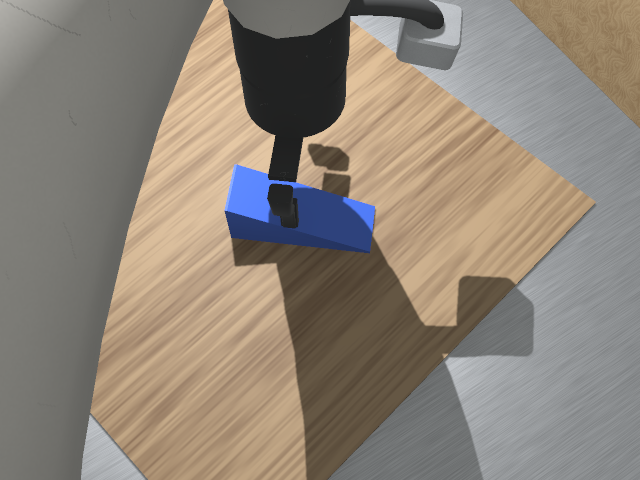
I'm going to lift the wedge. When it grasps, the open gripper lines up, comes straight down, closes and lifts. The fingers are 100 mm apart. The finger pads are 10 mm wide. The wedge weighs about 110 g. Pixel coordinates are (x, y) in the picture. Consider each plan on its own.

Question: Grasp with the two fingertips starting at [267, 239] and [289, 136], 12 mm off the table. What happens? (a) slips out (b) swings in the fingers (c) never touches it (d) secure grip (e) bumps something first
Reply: d

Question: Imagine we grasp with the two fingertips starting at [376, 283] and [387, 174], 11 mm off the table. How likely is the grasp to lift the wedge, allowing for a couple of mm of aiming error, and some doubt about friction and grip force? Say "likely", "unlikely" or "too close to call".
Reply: unlikely

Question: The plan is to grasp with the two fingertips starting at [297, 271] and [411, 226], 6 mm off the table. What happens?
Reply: It slips out of the fingers as they lift.

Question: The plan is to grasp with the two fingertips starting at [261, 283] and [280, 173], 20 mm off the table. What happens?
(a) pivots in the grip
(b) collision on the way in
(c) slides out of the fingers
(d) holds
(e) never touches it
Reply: d

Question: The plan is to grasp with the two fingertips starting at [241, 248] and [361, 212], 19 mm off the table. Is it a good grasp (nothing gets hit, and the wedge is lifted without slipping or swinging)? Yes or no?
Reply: No

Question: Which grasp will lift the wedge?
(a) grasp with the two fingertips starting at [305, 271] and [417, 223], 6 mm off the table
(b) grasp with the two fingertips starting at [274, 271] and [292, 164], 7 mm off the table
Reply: (b)

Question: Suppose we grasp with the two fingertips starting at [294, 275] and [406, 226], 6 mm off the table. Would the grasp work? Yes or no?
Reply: No

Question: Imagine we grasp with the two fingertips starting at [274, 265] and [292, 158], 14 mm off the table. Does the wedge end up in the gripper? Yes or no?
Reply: Yes

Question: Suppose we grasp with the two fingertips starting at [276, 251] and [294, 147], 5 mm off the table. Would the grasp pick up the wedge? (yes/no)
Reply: yes

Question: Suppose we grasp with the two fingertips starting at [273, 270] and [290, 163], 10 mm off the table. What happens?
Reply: It's held firmly, and lifts cleanly.
